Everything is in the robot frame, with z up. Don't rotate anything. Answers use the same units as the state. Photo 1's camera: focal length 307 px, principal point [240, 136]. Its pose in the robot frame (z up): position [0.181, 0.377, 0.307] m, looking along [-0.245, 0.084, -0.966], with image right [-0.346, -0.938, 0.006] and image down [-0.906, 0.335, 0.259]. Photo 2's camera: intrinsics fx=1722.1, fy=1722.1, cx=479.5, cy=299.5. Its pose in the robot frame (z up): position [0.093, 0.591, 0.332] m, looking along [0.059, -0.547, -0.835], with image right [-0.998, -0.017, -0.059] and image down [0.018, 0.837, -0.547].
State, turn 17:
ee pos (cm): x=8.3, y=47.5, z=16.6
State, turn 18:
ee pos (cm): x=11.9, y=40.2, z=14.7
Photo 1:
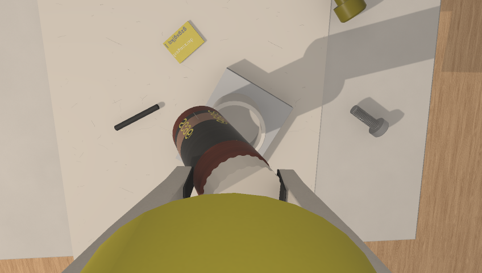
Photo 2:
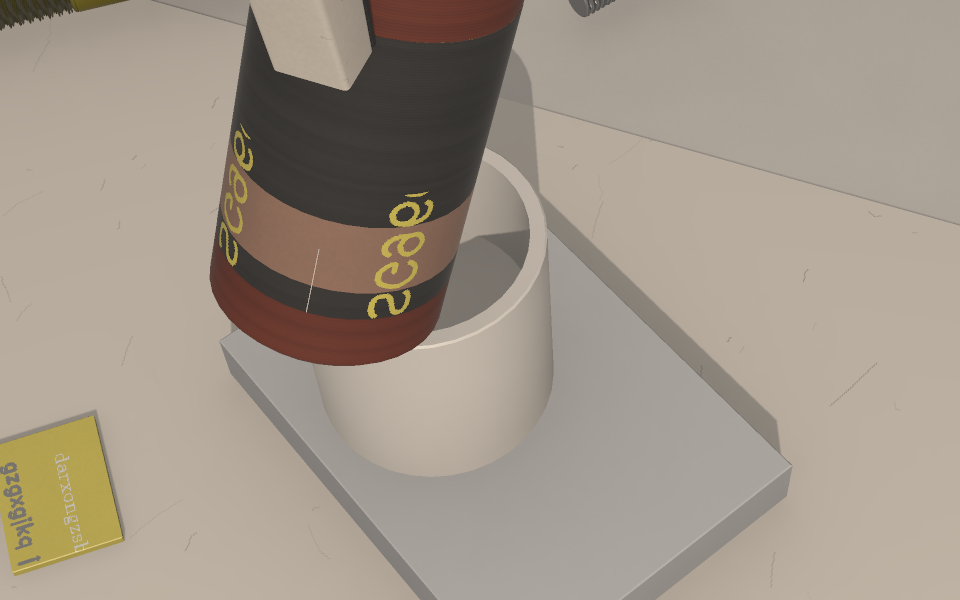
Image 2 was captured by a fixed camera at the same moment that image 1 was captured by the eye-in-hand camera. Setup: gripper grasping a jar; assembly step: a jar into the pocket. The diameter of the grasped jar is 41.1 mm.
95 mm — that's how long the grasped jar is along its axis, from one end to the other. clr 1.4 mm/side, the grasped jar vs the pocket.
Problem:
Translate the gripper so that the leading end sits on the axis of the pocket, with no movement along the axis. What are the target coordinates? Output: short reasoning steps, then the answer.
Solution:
Now at x=11.9, y=40.2, z=14.7
Move by x=-1.4, y=-2.3, z=0.0
x: 11.9 - 1.4 = 10.5
y: 40.2 - 2.3 = 37.9
z: 14.7 + 0.0 = 14.7
Answer: x=10.5, y=37.9, z=14.7
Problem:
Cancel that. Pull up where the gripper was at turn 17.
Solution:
x=8.3, y=47.5, z=16.6
